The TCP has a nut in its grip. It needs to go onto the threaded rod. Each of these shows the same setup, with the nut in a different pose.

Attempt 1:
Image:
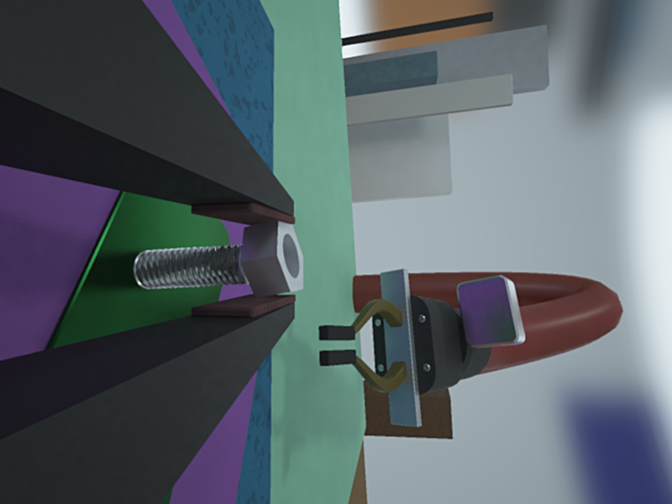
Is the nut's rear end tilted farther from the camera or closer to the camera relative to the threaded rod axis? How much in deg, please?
0 degrees
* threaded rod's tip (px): (249, 264)

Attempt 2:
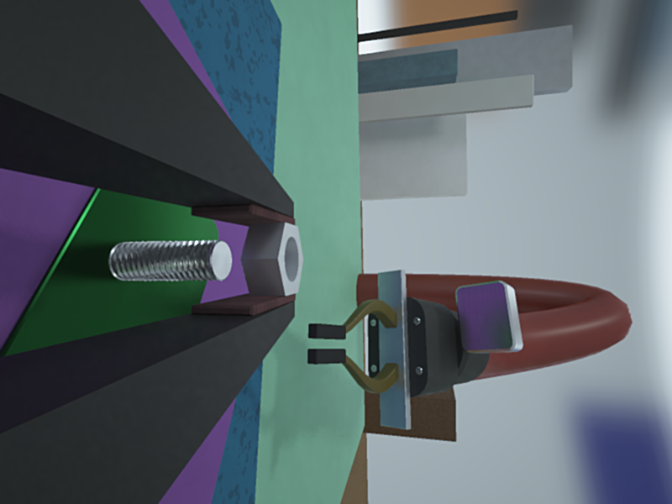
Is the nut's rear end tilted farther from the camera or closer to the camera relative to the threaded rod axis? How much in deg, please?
2 degrees farther
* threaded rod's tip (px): (222, 260)

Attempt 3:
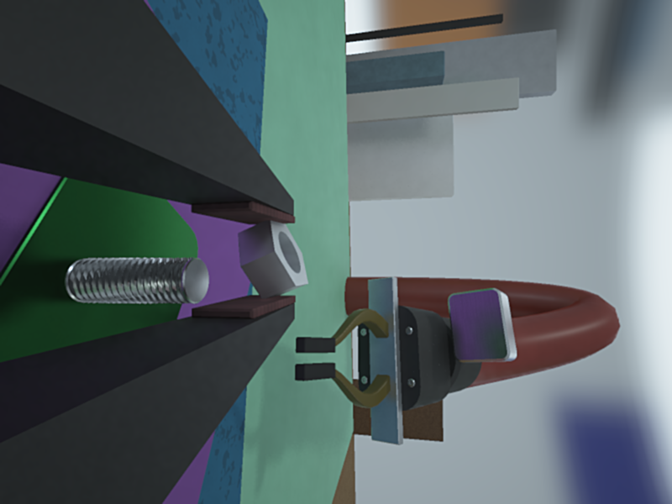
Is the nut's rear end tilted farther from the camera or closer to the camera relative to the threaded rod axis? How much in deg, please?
1 degree closer
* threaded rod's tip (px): (197, 280)

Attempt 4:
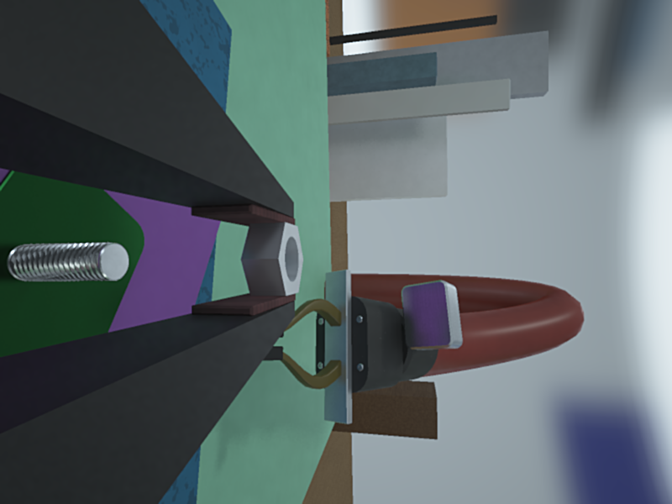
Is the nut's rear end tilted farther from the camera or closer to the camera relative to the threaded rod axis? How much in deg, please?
0 degrees
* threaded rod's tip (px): (115, 261)

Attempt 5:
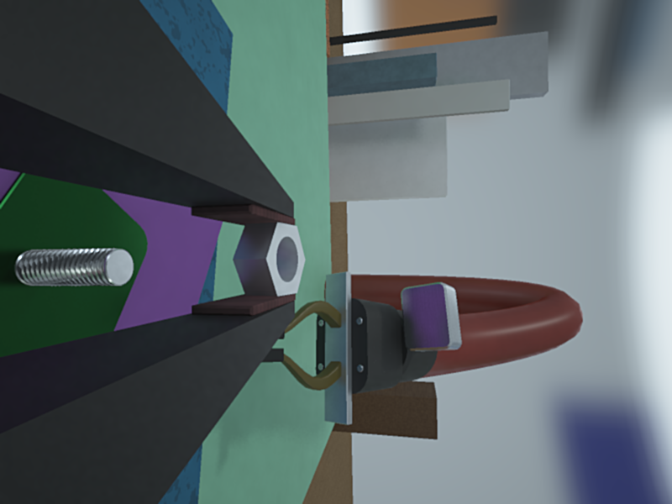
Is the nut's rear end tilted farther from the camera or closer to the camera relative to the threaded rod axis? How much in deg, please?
9 degrees closer
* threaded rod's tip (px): (120, 267)

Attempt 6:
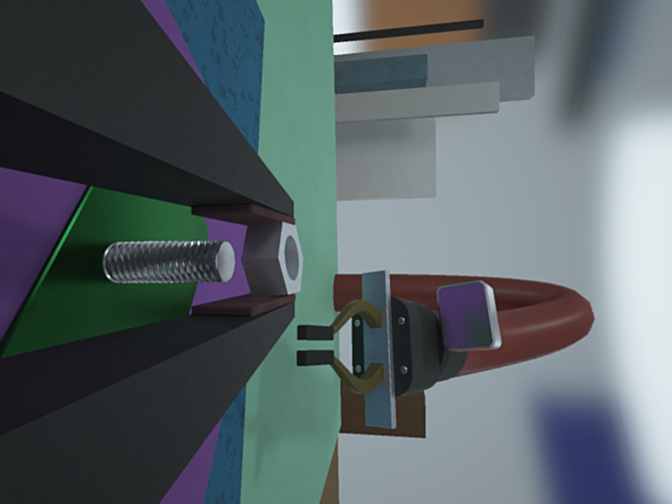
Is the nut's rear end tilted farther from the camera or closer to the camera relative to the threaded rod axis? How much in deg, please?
2 degrees closer
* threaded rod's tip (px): (226, 261)
